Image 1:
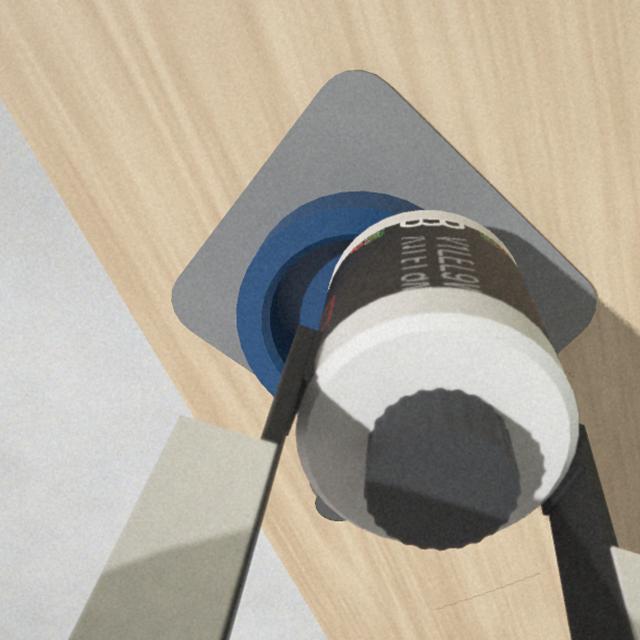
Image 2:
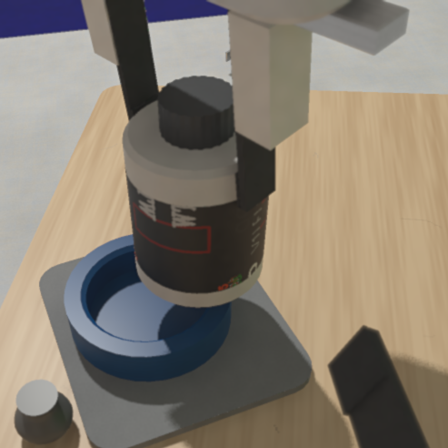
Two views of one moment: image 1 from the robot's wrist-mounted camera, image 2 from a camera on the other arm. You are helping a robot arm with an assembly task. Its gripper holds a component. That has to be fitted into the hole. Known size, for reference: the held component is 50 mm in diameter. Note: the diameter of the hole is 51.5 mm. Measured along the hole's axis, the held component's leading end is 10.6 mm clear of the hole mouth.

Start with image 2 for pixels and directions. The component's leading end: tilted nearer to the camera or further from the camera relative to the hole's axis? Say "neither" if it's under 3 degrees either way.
neither
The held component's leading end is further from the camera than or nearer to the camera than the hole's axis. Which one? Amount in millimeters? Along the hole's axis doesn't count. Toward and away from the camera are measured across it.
Further, 2.2 mm
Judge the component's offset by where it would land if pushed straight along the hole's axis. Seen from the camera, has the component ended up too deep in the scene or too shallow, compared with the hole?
Too deep
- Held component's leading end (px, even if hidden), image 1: [426, 305]
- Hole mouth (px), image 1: [362, 331]
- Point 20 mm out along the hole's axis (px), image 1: [357, 365]
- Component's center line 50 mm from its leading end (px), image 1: [435, 410]
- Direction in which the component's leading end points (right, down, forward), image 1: [-0.05, -0.53, 0.85]
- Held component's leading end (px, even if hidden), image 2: [199, 263]
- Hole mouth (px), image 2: [147, 288]
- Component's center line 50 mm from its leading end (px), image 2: [197, 159]
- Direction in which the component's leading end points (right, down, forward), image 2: [0.07, 0.70, 0.71]
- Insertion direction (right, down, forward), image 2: [0.08, 0.70, 0.71]
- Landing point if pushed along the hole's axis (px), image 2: [199, 281]
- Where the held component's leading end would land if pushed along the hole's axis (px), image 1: [425, 289]
